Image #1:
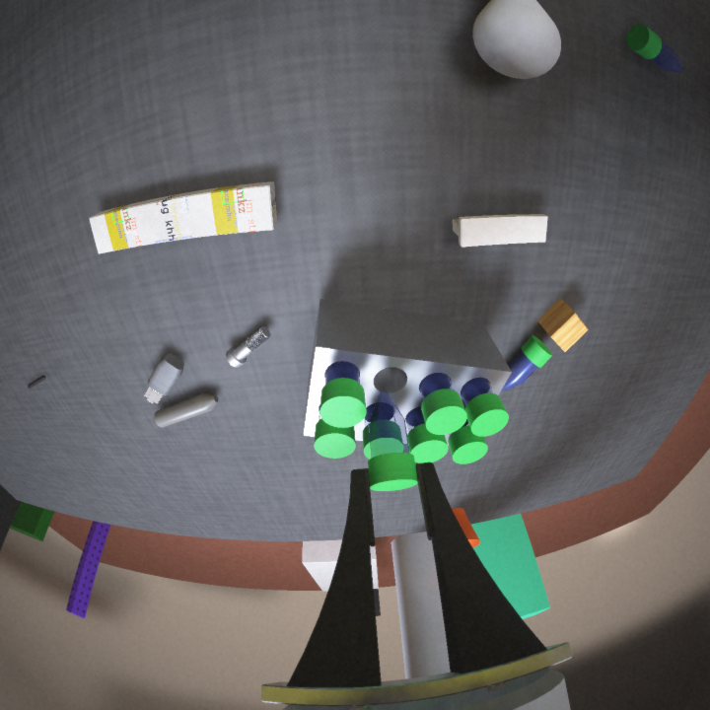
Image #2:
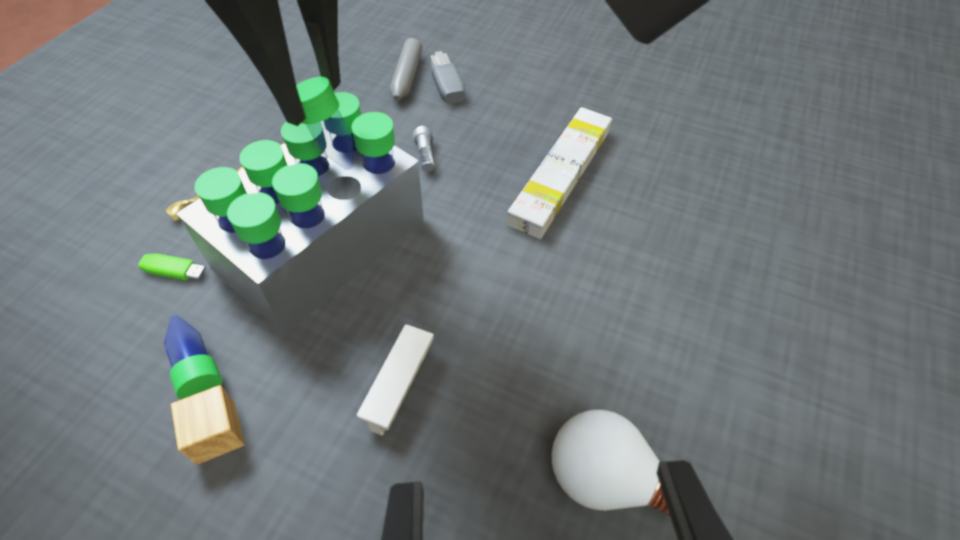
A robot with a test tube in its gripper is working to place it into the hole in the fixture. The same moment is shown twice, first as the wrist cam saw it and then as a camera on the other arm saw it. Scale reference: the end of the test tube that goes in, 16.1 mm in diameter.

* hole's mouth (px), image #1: (390, 380)
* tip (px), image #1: (383, 393)
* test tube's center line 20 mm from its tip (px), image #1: (388, 434)
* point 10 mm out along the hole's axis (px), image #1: (393, 395)
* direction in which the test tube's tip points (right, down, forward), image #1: [-0.07, -0.81, 0.58]
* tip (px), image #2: (349, 168)
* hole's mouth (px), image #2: (344, 187)
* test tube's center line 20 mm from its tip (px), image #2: (330, 133)
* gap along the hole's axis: 10.2 mm
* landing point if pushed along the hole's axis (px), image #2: (352, 182)
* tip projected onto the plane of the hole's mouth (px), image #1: (380, 378)

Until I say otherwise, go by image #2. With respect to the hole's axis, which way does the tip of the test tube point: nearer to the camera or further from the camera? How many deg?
12 degrees nearer

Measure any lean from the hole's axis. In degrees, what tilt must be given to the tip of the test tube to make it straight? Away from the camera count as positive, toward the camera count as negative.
+12°

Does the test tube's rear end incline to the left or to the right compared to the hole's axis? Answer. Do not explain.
left

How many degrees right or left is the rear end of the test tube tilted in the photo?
13° left.

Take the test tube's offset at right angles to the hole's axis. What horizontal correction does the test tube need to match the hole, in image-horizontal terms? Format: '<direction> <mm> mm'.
left 4.4 mm

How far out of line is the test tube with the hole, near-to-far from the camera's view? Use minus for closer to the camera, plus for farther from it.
+2.2 mm

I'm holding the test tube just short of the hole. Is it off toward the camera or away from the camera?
It's off away from the camera.

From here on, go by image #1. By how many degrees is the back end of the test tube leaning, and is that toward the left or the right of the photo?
2°, toward the left.

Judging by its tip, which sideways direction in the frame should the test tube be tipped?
Left
